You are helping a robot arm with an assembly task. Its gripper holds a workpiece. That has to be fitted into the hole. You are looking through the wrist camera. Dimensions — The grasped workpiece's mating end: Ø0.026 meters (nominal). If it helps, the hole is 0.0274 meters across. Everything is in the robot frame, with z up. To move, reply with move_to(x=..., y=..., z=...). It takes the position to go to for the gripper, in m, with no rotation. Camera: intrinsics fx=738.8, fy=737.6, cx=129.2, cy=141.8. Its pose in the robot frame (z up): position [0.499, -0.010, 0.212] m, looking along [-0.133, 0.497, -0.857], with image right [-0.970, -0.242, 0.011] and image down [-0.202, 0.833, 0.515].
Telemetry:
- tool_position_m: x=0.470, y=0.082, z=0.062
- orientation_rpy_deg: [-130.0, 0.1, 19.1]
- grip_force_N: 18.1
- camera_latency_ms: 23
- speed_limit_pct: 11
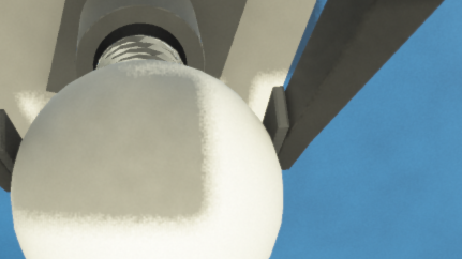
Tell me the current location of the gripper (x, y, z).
x=0.470, y=0.082, z=0.062
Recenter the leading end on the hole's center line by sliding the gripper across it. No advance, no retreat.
move_to(x=0.470, y=0.082, z=0.062)
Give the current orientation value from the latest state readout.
[-130.0, 0.1, 19.1]
